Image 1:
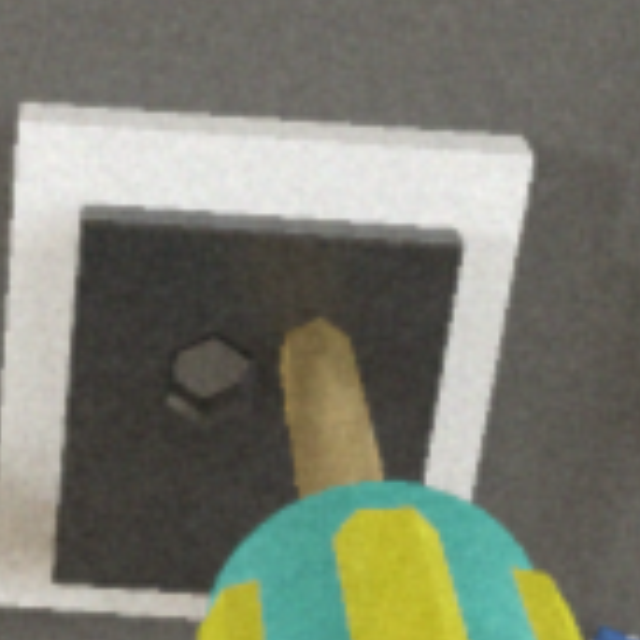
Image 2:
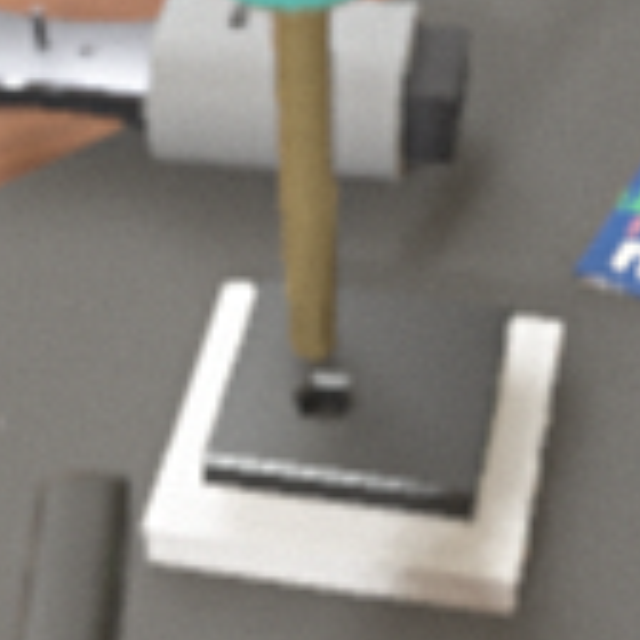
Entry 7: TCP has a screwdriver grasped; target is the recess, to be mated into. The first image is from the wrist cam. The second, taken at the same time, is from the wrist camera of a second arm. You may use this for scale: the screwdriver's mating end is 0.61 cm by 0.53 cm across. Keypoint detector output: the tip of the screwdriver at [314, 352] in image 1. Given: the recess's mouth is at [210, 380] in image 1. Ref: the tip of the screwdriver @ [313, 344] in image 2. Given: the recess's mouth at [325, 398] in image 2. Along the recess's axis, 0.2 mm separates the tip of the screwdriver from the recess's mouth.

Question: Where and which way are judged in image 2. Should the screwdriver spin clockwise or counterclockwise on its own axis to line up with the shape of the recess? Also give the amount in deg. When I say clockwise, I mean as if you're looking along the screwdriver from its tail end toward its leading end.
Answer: 0°
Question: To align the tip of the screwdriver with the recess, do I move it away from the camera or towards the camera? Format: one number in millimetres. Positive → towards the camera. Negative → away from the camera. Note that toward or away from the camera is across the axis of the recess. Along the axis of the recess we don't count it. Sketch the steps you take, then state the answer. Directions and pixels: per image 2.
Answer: Image 2: leading end at [313, 344], recess at [325, 398]
Image 1: leading end at [314, 352], recess at [210, 380]
Let g be the gap along the axis, d the offset away from image 2's camera, and s the offset to the right in image 2
s ≈ -1.2 mm
In image 2 it looks 6.5 mm out along the axis: 0.69 g + 0.73 d = 6.5
In image 1 it looks 8.8 mm across the axis (right is positive): 1.0 d = 8.8
Solving: g = 0.1 mm, d = 8.8 mm
Final answer: 8.8
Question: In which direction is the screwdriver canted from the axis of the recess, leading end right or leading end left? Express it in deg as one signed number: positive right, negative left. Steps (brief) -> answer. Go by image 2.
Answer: Leading end at [313, 344]
30 mm back along its center line: [306, 148]
If it were straight, that would be at [309, 146]
The difference has a component of 2.6 px left
At about 9.31 px/mm, that's 2.6 / 9.31 = 0.3 mm
Its tail end leans asin(0.3 / 30) = 1° that way, so its leading end points right
Final answer: 1
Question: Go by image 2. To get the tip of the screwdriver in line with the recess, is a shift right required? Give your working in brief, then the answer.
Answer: Leading end at [313, 344], recess at [325, 398]
Gap along the axis ≈ 0.2 mm
Pushed straight in, it lands at [313, 346]
Its miss has a component of 10.0 px left
Scale that way ≈ 8.36 px/mm
Offset = 10.0 / 8.36 = 1.2 mm
Final answer: yes
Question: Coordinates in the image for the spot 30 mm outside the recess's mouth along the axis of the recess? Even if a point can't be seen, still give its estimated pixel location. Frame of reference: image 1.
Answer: [225, 522]
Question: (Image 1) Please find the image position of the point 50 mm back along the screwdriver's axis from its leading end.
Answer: [365, 606]
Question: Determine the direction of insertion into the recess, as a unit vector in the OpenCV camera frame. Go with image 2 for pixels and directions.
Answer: [0.06, 0.60, 0.80]
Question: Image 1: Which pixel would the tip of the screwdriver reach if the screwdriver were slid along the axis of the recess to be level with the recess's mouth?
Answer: [314, 351]
